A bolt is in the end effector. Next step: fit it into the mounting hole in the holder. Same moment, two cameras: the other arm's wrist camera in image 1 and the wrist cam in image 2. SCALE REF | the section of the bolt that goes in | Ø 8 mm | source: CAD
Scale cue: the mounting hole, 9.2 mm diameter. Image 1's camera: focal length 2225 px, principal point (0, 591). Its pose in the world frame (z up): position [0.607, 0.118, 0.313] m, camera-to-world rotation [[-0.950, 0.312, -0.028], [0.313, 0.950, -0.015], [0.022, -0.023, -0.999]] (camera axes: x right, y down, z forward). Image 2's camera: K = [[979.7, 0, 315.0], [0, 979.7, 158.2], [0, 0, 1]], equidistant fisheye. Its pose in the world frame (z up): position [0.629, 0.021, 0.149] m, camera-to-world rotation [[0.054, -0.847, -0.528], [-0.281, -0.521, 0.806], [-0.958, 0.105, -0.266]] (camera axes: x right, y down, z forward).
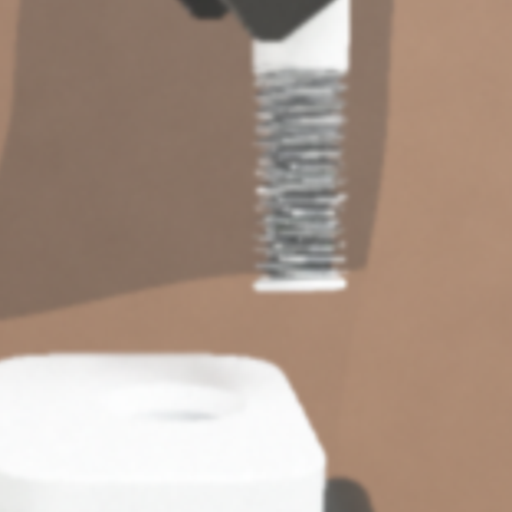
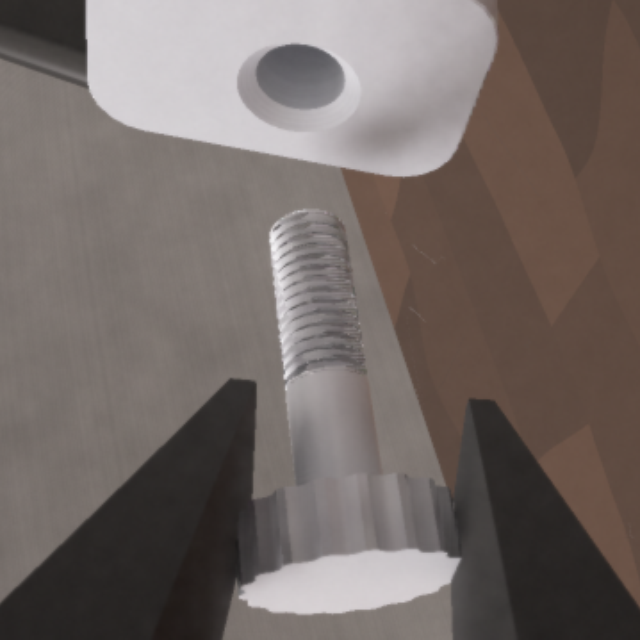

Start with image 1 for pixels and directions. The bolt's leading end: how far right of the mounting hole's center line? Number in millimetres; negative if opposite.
10

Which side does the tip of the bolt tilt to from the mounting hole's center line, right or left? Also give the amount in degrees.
2.1° right

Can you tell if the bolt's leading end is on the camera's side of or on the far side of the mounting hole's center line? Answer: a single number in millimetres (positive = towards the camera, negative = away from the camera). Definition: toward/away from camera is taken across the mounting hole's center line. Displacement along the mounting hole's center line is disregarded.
-5

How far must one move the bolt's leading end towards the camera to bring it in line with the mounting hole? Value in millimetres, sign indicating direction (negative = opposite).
5

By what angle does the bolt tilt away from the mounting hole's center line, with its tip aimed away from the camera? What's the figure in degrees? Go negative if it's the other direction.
-11.9

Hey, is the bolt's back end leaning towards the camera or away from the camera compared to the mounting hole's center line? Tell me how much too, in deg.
11.9° away
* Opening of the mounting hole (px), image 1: (173, 403)
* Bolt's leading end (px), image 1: (299, 288)
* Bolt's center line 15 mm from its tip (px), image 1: (300, 108)
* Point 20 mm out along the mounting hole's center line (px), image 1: (179, 165)
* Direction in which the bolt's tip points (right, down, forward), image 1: [0.01, 0.99, 0.13]
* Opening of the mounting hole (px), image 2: (298, 89)
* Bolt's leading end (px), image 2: (307, 230)
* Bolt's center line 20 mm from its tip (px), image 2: (329, 404)
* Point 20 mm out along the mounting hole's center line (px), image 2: (272, 249)
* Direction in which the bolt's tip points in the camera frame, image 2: [-0.11, -0.76, 0.65]
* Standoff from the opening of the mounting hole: 9 mm
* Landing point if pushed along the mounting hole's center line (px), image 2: (316, 164)
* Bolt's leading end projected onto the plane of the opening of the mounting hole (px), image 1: (295, 393)

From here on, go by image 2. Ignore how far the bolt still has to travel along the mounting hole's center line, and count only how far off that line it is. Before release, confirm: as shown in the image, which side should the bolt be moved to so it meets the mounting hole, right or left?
Left

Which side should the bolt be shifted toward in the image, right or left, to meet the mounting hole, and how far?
Left, 3 mm
